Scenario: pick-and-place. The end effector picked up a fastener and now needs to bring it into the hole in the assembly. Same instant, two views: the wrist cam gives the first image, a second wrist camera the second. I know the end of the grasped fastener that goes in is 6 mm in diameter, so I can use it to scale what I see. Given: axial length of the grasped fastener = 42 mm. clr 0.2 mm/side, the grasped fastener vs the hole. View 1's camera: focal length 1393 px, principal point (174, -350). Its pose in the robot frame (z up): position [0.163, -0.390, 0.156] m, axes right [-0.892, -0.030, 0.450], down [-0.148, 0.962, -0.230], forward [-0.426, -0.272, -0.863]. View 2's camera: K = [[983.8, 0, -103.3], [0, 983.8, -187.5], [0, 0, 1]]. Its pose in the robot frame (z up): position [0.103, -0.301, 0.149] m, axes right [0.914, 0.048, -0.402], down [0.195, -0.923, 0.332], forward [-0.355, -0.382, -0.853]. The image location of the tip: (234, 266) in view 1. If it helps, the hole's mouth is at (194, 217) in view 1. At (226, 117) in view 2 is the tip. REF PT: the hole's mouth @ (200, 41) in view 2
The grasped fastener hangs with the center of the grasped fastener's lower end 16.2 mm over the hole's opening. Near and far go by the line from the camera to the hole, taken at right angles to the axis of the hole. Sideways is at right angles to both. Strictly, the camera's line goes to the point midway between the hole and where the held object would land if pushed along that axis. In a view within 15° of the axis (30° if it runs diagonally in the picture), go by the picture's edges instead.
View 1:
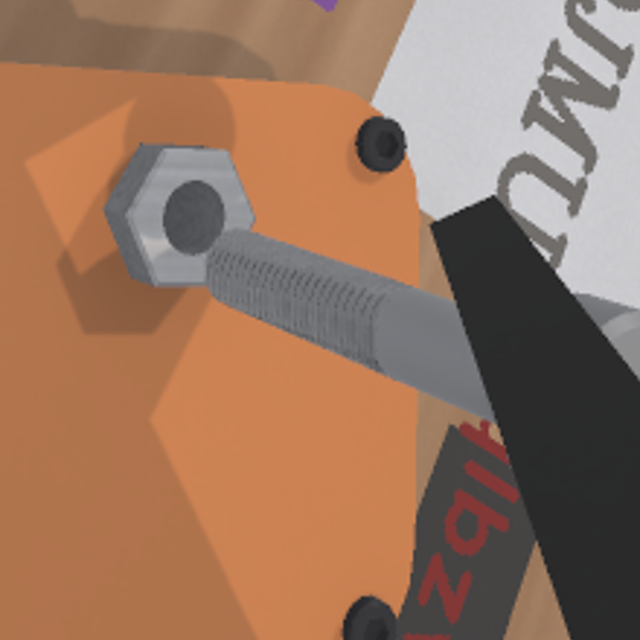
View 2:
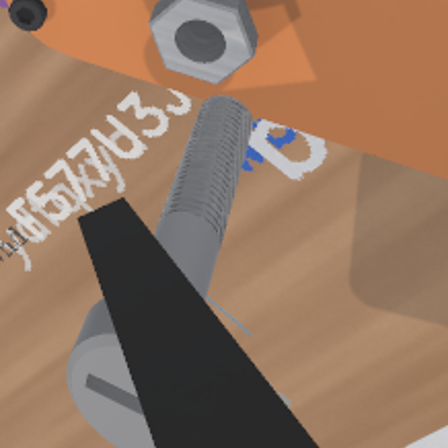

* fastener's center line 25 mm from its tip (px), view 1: (441, 347)
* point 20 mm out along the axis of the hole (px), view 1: (310, 248)
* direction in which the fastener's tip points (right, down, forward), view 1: [-0.50, 0.17, 0.85]
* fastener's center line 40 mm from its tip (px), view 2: (140, 386)
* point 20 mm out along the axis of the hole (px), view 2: (175, 135)
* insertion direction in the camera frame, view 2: [0.40, -0.33, 0.85]
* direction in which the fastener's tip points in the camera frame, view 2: [0.45, -0.27, 0.85]
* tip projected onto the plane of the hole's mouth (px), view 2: (241, 41)
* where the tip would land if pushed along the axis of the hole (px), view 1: (146, 238)
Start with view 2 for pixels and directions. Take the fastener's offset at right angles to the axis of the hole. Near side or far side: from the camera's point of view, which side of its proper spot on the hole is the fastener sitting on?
Near side
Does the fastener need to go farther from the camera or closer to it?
Farther from the camera, by 1.7 mm.
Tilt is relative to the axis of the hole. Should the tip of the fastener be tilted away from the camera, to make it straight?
No
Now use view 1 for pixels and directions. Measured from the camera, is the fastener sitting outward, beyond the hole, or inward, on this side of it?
Inward
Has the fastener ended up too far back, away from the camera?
No
